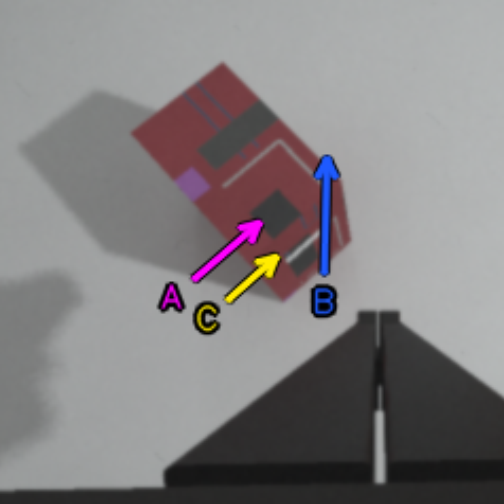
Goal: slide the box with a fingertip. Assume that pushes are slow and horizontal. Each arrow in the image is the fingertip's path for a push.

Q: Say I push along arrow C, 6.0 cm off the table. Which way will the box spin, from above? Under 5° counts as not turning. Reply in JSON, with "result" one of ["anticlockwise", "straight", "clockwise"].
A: {"result": "anticlockwise"}
